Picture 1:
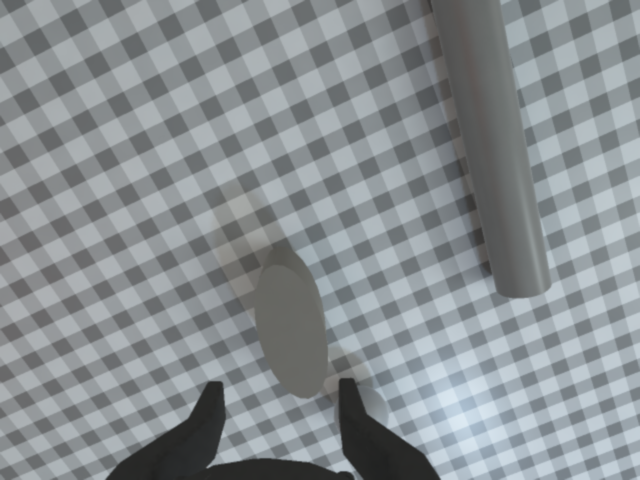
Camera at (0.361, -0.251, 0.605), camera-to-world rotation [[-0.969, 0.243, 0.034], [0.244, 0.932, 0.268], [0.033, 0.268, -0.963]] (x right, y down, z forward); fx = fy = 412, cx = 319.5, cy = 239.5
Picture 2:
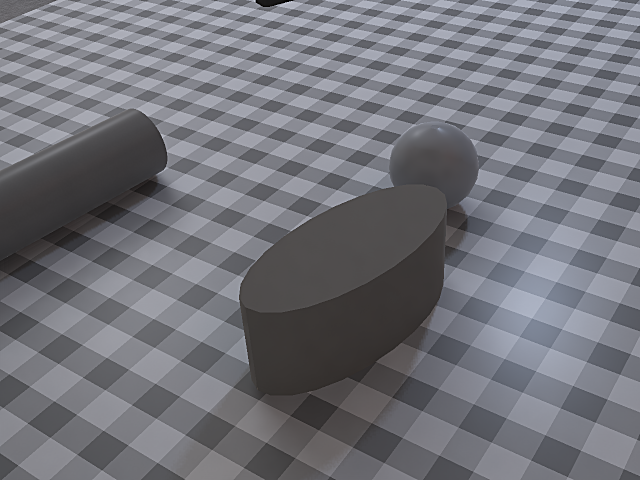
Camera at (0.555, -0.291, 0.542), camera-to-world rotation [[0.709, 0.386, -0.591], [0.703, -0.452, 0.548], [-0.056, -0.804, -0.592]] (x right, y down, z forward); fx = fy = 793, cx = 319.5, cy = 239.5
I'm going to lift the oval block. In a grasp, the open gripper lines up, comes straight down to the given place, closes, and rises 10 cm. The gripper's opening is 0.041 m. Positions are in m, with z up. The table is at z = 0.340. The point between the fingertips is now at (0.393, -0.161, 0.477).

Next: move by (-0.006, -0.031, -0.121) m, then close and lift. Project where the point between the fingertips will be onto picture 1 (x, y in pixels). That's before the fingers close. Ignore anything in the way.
(287, 231)

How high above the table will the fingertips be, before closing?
0.016 m

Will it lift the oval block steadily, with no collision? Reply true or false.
false

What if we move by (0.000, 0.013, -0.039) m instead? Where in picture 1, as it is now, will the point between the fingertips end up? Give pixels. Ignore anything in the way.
(294, 370)

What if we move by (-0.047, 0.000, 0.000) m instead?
(408, 369)

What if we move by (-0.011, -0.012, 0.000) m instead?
(301, 365)

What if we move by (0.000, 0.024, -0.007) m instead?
(299, 439)

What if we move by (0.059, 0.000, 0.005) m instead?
(120, 448)

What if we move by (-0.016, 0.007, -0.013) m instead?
(329, 384)

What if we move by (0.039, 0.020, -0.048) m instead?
(221, 389)
